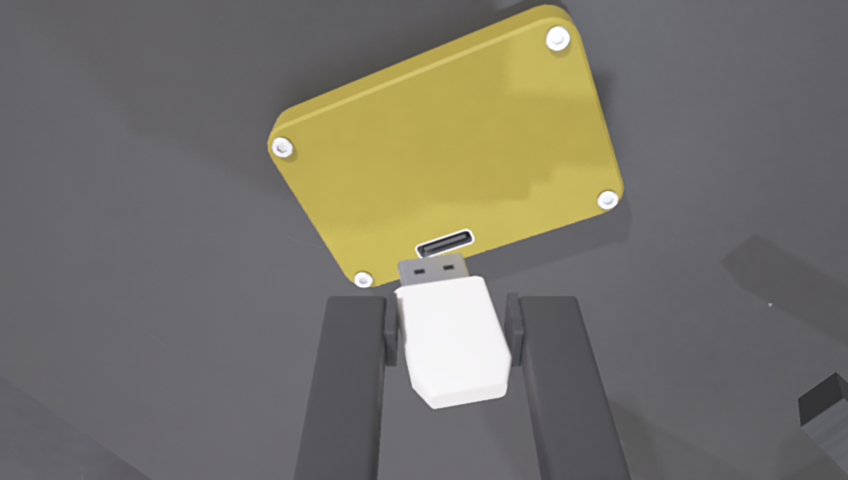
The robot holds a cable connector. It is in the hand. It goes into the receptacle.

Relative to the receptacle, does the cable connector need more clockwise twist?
No.

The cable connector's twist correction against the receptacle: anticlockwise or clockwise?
The twist correction is anticlockwise.

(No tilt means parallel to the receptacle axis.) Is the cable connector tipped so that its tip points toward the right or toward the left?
Its tip points toward the left.

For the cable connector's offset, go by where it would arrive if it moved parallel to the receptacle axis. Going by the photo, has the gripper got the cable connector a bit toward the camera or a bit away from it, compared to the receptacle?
A bit toward the camera, 16.0 mm.

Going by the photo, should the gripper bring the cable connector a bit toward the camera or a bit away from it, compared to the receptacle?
A bit away from the camera, 16.0 mm.

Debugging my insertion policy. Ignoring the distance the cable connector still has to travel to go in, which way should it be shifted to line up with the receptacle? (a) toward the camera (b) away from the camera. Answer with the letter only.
b

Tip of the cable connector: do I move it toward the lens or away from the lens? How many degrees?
Away from the lens, 10.5°

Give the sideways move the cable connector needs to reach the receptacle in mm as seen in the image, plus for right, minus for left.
+4.1 mm

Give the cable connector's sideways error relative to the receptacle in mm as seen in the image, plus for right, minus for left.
-4.1 mm
